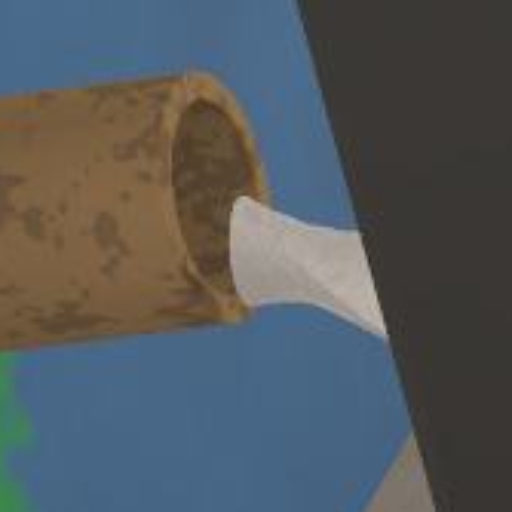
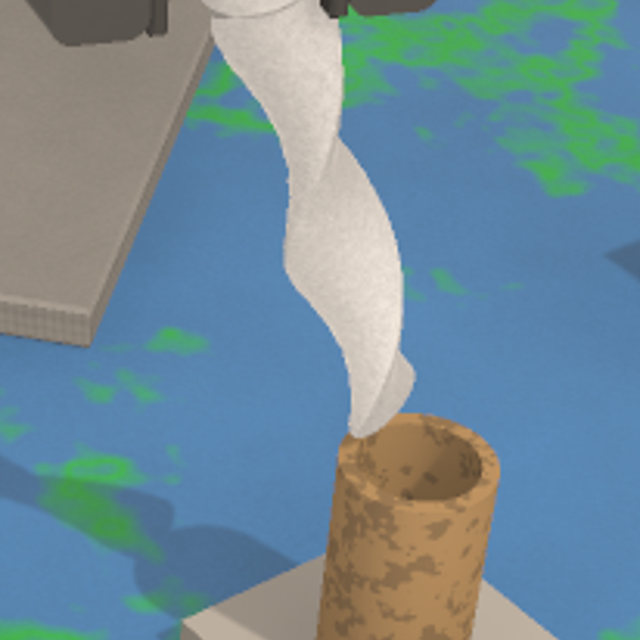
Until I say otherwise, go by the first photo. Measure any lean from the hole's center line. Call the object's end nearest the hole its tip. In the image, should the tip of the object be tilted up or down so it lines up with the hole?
down
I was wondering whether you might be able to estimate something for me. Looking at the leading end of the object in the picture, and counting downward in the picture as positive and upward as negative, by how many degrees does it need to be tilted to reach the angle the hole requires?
+18°
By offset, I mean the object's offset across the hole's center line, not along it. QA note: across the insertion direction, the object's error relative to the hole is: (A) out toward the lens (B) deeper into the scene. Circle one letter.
A
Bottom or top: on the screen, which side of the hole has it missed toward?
bottom
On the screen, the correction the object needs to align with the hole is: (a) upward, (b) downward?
(a) upward
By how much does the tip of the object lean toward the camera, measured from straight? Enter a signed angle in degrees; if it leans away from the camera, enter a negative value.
7°
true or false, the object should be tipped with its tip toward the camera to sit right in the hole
false
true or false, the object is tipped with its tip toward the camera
true
